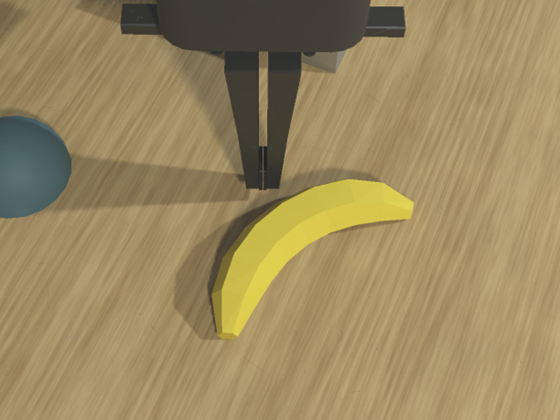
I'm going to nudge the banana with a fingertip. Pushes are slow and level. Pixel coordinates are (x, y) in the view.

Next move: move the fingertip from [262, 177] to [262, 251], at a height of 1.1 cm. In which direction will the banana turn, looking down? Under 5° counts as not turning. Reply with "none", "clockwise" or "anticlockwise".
anticlockwise
